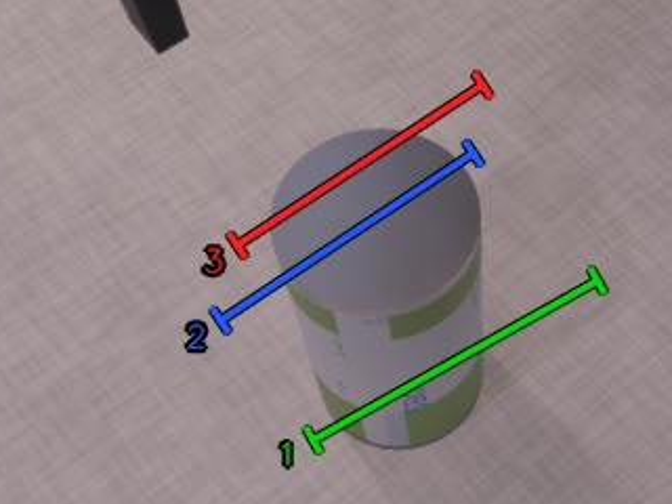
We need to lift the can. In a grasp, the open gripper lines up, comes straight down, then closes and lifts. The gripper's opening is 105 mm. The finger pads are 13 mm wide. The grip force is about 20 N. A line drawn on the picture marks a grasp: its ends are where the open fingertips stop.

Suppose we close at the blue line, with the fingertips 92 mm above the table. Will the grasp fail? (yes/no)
no
